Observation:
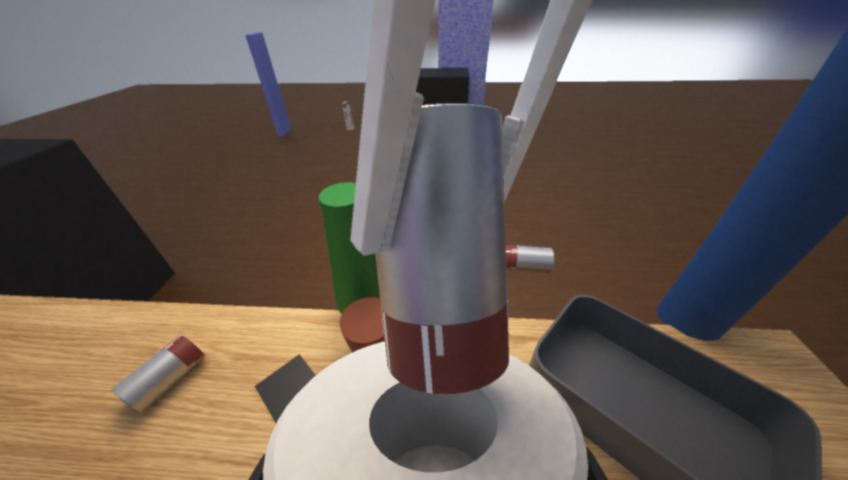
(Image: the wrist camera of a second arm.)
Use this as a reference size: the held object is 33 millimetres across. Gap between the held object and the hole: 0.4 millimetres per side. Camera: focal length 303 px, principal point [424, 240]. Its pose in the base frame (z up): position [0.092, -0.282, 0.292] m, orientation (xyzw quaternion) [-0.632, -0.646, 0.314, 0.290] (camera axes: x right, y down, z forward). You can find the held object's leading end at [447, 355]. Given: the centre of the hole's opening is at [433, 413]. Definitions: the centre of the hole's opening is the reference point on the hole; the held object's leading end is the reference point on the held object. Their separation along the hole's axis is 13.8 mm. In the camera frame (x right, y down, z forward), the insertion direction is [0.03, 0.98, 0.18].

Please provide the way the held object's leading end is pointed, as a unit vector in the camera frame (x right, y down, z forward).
[0.08, 0.98, 0.16]

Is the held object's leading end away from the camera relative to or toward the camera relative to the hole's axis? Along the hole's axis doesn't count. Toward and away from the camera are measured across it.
away

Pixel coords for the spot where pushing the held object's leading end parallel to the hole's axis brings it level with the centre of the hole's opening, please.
[448, 400]

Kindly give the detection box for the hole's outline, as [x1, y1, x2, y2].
[368, 374, 497, 472]

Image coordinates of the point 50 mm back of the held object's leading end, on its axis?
[434, 169]

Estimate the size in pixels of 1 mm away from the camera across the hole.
2.8

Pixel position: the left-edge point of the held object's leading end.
[387, 358]

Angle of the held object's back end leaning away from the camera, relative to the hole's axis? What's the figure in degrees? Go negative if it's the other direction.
1

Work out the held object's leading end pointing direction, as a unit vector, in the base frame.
[0.50, 0.07, -0.86]

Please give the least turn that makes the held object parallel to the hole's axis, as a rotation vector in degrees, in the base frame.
[-2, 1, -1]

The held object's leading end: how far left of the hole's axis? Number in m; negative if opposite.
-0.0043

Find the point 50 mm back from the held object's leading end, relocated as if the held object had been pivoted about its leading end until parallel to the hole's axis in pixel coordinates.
[443, 168]

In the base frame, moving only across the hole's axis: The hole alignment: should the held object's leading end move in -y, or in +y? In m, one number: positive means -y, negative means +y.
0.0042

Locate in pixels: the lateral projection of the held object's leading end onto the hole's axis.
[431, 366]

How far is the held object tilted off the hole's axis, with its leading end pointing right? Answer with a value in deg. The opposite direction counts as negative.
2

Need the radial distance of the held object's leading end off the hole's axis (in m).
0.0066 m
